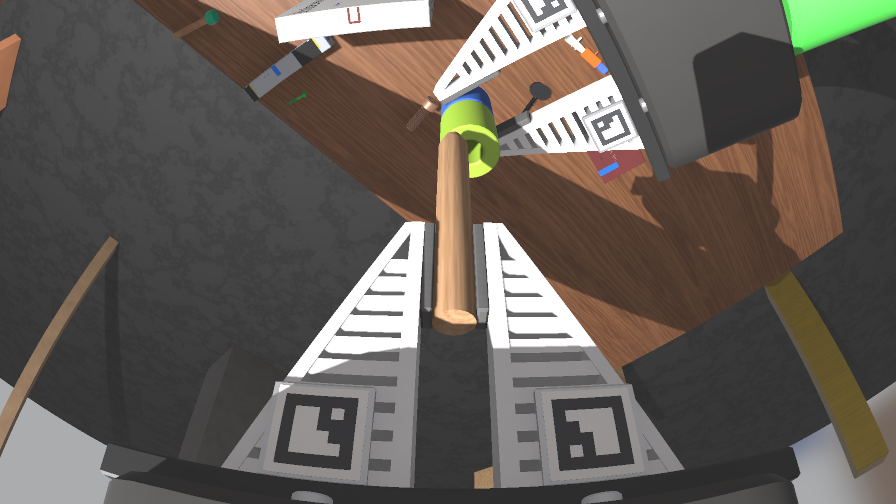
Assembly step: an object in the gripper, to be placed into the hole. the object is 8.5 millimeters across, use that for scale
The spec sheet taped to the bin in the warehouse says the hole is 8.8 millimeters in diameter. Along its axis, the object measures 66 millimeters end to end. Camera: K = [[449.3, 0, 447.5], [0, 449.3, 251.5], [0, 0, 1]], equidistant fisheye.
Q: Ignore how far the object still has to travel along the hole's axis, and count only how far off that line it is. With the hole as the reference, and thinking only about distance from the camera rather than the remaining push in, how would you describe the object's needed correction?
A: Further from the camera
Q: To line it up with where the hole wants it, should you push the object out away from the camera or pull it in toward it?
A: Push out
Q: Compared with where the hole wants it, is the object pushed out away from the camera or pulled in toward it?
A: Pulled in
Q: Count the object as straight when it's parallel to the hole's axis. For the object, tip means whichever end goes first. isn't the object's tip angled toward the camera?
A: yes
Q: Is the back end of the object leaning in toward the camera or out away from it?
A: away
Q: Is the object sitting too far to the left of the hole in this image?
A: Yes
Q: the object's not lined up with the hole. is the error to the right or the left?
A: to the left
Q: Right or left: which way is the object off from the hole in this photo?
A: It's off to the left.
